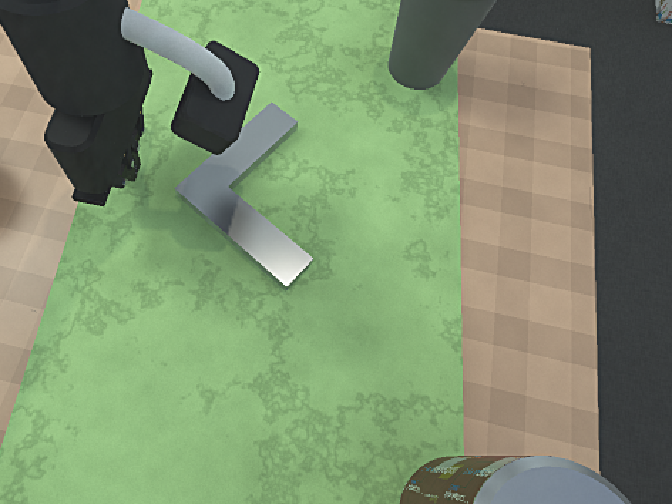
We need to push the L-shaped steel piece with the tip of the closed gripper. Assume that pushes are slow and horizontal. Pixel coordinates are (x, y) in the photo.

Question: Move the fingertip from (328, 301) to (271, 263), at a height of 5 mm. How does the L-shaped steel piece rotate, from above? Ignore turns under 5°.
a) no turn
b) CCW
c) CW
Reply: c
